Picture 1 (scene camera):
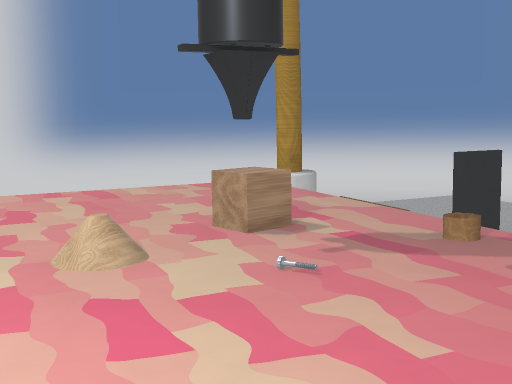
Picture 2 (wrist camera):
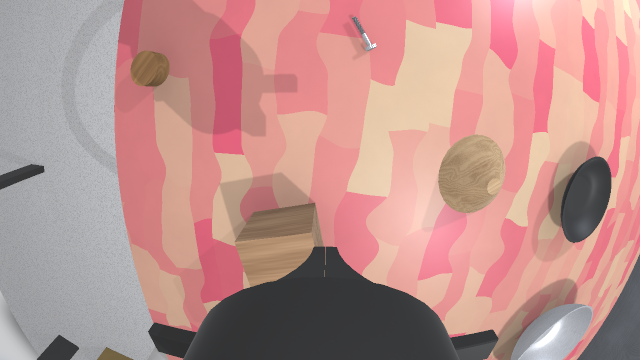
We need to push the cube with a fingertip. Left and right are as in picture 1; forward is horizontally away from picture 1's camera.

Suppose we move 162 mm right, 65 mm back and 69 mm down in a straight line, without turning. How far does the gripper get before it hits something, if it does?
All the way
